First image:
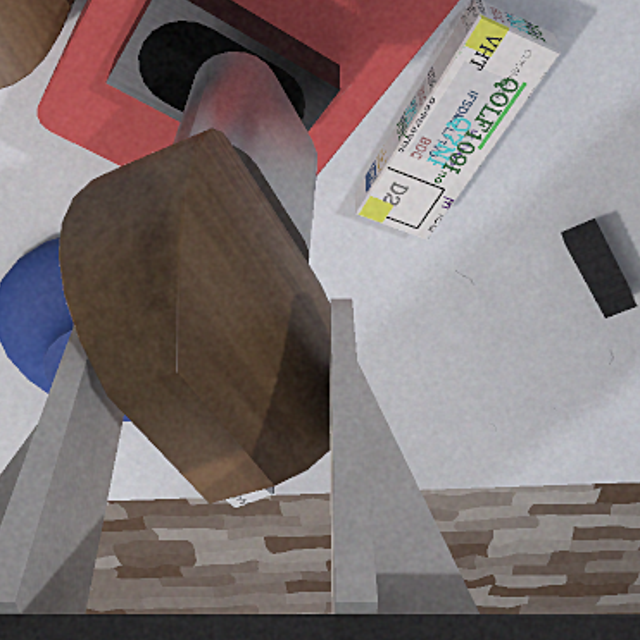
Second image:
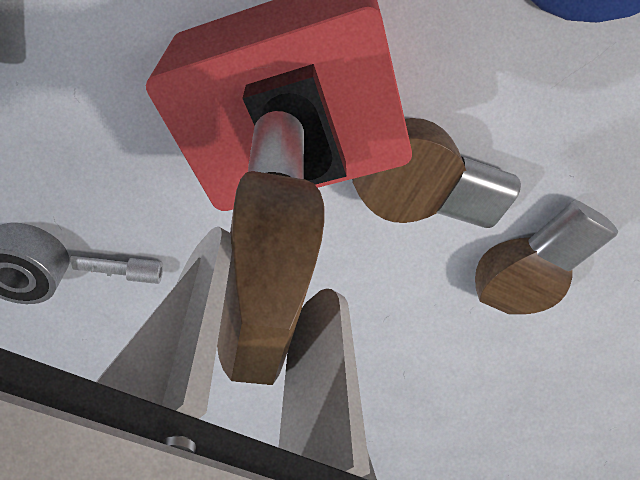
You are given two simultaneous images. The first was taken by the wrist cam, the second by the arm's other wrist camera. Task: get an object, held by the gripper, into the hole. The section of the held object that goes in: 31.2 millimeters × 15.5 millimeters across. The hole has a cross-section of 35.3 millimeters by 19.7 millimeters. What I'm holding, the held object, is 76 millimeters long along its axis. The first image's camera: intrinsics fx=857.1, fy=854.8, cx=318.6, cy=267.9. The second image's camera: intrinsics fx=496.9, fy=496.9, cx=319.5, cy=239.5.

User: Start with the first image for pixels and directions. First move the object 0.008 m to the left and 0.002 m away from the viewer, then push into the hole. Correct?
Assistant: Not yet. Tilt the object's tail end 3.1° to the right, pivoting on its tip. Turn it 30.1° anticlockwise, as seen from its tail end. Then make that move, and push it straight in.
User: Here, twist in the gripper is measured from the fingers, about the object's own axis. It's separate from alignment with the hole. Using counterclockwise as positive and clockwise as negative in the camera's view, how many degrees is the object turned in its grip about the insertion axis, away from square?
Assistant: +26.4°
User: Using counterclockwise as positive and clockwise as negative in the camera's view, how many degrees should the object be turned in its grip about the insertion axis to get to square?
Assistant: -26.4°
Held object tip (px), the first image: [258, 121]
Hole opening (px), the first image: [223, 86]
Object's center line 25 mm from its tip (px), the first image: [242, 198]
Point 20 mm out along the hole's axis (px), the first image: [214, 142]
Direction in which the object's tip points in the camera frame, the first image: [0.05, -0.64, 0.76]
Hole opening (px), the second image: [297, 139]
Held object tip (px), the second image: [275, 151]
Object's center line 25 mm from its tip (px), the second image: [271, 202]
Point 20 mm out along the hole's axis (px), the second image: [295, 172]
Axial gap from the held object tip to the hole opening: 0.014 m
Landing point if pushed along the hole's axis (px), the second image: [278, 129]
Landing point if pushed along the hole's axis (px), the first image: [261, 82]
